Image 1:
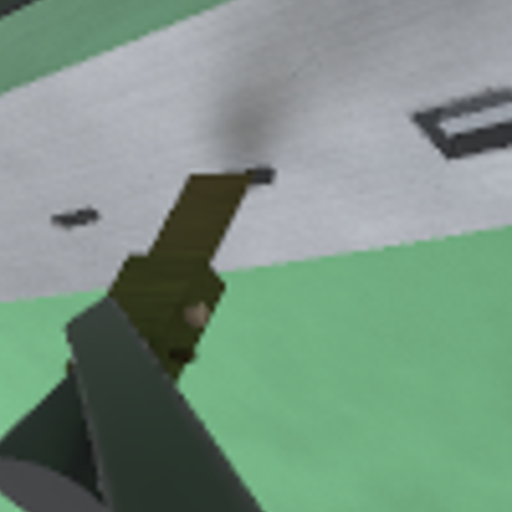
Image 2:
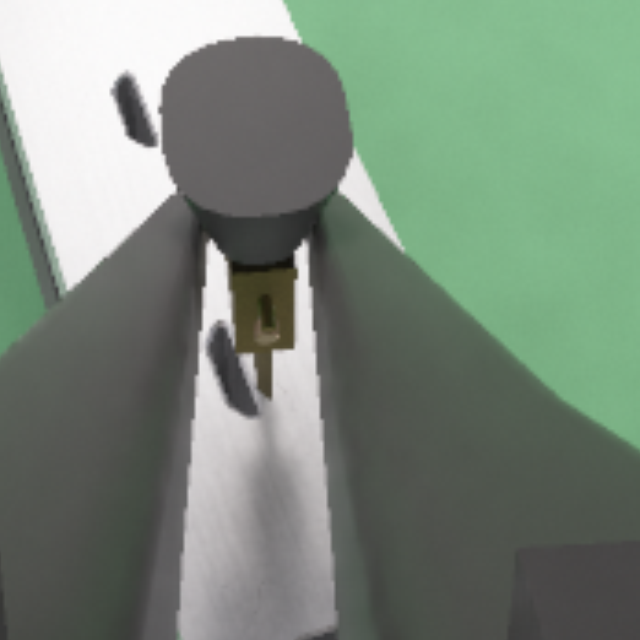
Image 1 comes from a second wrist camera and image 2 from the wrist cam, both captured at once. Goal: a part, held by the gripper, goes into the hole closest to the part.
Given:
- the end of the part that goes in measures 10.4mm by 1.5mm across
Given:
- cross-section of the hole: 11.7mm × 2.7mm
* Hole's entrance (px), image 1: [244, 182]
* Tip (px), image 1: [224, 176]
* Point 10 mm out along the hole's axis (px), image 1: [206, 247]
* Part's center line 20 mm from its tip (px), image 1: [154, 313]
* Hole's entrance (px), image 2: [230, 370]
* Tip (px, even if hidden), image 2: [260, 359]
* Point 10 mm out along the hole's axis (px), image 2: [229, 324]
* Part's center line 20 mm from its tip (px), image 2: [258, 270]
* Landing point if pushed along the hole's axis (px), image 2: [260, 367]
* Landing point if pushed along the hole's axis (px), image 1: [231, 164]
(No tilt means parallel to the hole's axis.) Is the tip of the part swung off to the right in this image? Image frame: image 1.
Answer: No.
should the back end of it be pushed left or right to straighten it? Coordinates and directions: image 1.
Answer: left
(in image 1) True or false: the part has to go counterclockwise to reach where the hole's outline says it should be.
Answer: True.
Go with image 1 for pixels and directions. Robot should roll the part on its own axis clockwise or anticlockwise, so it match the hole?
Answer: anticlockwise
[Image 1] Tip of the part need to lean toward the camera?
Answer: Yes
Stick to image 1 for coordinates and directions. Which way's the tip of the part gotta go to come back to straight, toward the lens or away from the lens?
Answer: Toward
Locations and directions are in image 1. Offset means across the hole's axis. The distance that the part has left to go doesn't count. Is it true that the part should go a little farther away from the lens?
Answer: Yes
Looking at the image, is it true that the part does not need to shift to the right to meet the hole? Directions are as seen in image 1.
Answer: No
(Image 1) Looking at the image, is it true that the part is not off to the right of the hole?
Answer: Yes
